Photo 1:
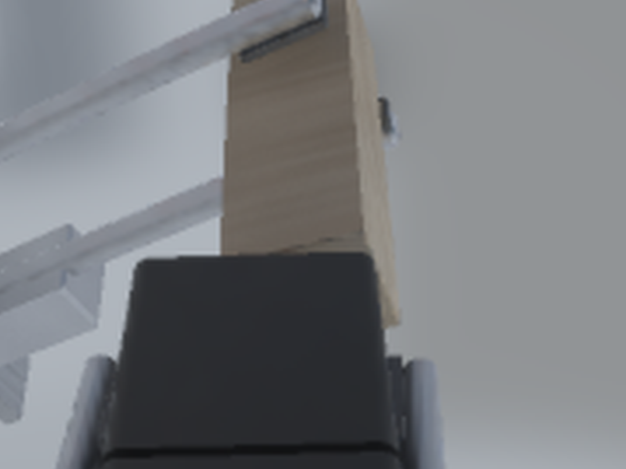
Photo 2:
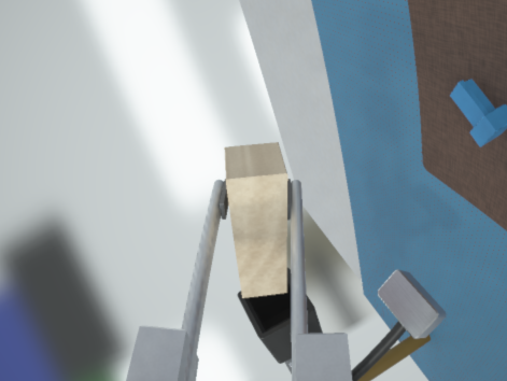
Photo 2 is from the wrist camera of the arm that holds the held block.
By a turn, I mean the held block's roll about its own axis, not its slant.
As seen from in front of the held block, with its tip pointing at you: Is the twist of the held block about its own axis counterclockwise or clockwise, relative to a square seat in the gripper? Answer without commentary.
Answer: Clockwise
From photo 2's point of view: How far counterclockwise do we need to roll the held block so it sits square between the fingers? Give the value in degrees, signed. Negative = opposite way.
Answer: -10
